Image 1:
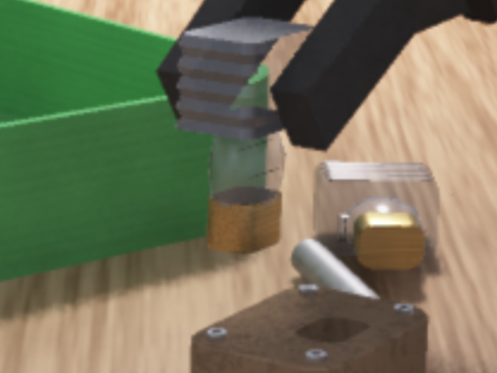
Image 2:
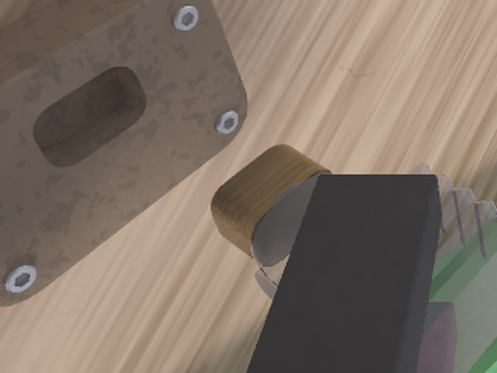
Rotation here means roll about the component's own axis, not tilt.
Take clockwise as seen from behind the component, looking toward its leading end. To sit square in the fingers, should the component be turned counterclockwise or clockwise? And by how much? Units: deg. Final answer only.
Clockwise, 3 degrees

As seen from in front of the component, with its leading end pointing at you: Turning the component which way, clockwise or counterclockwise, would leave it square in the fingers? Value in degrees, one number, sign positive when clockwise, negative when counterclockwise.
-3
